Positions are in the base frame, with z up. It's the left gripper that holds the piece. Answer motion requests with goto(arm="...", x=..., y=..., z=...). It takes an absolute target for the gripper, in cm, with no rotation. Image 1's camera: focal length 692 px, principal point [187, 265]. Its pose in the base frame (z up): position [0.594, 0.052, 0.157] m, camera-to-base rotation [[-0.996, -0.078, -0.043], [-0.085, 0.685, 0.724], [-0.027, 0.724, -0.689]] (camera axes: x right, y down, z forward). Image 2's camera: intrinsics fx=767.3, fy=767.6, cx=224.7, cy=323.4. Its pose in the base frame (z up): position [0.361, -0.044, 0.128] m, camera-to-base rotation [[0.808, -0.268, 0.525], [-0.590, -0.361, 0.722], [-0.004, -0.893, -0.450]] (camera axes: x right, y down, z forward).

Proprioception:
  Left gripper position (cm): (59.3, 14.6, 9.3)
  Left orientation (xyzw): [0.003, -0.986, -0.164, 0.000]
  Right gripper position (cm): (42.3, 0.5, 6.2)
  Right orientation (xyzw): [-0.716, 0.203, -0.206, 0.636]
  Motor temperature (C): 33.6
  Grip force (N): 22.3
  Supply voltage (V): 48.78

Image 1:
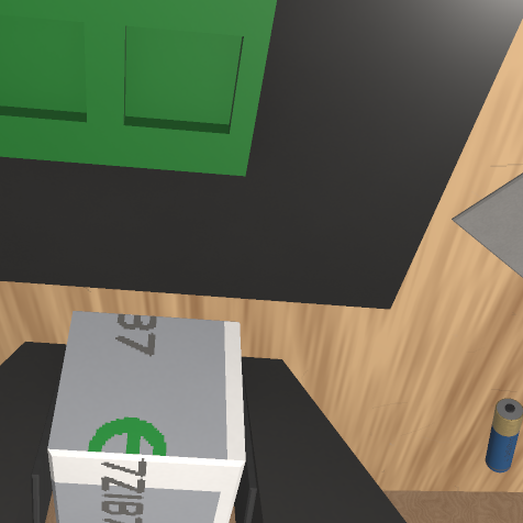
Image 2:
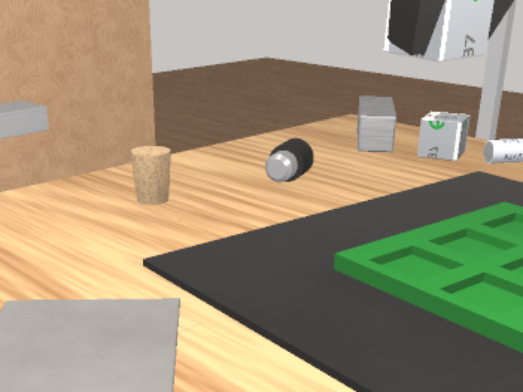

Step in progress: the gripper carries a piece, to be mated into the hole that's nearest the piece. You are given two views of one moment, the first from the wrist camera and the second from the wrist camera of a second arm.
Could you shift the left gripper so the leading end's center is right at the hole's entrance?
goto(arm="left", x=59.2, y=14.2, z=1.4)
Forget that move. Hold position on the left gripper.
goto(arm="left", x=59.3, y=14.6, z=9.3)
